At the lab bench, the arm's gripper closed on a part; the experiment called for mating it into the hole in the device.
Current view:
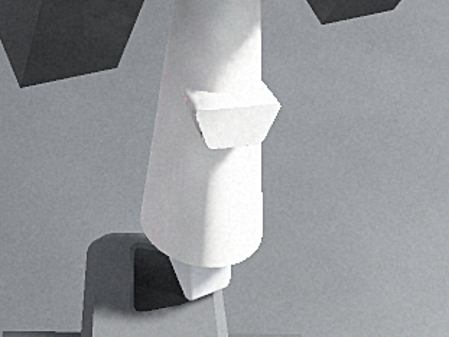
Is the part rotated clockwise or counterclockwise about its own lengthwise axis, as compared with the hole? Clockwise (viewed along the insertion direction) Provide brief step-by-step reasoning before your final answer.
Across its tip, its midline runs from (174, 270) to (219, 265)
Matched to the hole, that would run from (173, 267) to (220, 268)
So it's rolled about 13° counterclockwise
Final answer: Counterclockwise
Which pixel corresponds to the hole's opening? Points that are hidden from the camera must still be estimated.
(160, 275)
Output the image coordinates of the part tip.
(197, 268)
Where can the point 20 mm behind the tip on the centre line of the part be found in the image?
(205, 148)
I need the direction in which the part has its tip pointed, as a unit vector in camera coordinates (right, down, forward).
[0.00, 0.88, 0.48]
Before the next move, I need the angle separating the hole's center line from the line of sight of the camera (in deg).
50
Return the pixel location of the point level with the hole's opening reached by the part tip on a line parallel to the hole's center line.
(196, 276)
